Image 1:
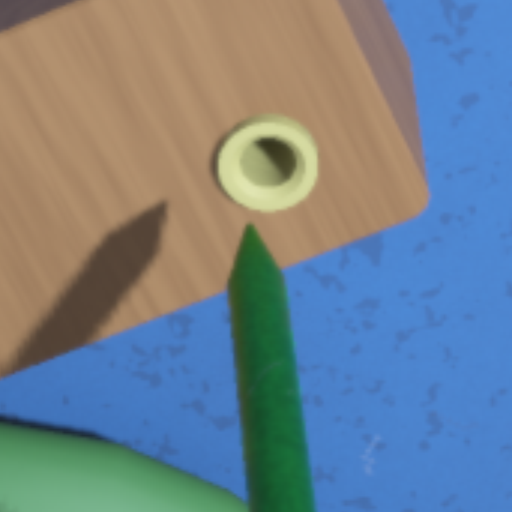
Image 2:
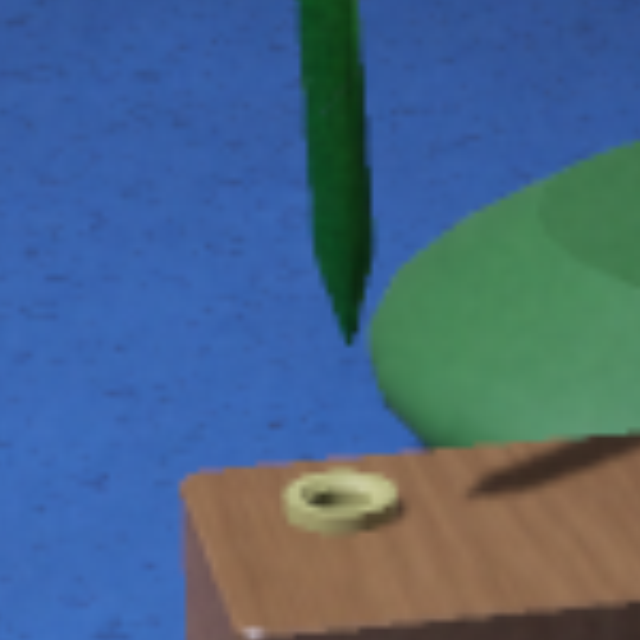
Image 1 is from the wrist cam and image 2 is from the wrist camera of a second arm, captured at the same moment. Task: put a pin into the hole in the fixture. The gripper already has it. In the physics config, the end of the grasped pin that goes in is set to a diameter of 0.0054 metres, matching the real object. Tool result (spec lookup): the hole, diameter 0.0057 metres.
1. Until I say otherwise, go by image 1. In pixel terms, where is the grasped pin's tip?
(249, 225)

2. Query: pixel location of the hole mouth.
(268, 167)

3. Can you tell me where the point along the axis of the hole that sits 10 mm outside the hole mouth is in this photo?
(268, 219)

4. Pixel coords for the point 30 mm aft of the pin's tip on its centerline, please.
(277, 469)

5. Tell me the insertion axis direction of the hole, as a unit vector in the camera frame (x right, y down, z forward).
[0.00, -0.34, 0.94]

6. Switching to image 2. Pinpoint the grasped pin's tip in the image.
(349, 343)

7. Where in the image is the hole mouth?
(340, 492)

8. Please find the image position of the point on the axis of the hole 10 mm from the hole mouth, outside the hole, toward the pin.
(338, 391)

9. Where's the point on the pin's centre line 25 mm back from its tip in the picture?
(331, 62)

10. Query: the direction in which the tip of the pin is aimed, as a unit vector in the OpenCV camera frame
[0.07, 0.93, 0.37]

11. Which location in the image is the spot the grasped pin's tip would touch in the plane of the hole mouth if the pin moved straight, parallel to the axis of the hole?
(352, 506)

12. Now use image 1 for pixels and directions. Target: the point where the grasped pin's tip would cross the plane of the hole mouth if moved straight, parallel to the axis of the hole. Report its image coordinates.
(250, 143)

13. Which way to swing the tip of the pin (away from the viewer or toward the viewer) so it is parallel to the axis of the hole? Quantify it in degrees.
Away, 9.3°

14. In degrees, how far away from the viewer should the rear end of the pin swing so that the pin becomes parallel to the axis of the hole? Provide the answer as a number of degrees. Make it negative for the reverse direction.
-9.3

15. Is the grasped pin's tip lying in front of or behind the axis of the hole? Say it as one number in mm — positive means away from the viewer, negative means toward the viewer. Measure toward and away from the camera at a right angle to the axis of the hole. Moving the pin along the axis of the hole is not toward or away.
-2.7

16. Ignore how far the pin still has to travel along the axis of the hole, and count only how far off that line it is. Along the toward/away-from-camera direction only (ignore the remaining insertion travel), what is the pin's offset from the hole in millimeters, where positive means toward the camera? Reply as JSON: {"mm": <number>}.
{"mm": 2.7}

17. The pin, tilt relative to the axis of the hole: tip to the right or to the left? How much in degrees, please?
Left, 4.9°

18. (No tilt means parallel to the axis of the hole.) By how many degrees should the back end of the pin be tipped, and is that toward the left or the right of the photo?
4.9°, toward the left.
